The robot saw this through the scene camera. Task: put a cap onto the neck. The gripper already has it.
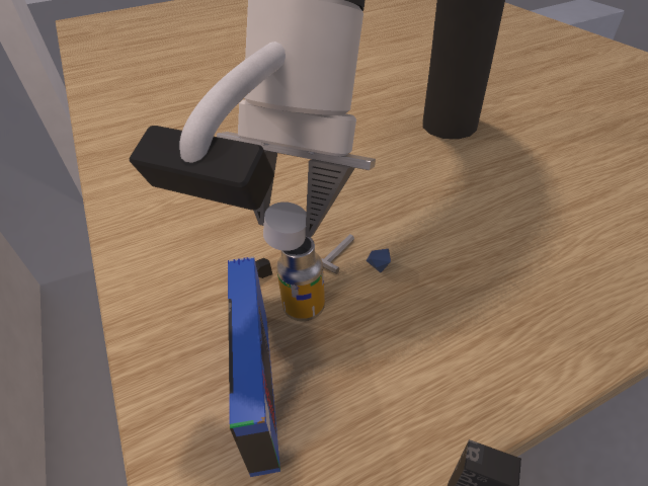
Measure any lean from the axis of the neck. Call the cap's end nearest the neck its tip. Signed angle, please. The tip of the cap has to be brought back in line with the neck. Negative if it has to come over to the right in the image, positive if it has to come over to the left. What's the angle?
-10°
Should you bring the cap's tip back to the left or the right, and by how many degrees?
The right, 10°
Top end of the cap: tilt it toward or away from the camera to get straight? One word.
away
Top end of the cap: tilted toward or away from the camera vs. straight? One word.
toward
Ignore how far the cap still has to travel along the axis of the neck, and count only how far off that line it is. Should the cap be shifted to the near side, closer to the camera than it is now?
Yes
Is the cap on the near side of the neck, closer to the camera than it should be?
No
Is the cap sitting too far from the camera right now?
Yes
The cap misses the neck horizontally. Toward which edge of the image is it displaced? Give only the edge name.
left
